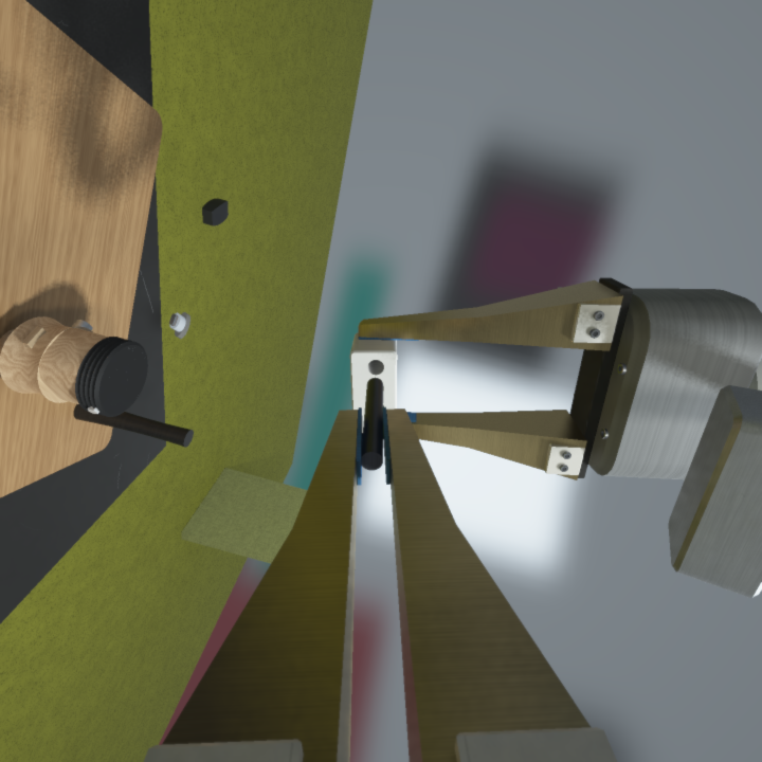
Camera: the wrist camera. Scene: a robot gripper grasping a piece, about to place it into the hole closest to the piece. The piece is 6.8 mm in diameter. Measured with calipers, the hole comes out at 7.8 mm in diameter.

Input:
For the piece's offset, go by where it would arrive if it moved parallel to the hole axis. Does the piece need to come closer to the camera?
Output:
No.
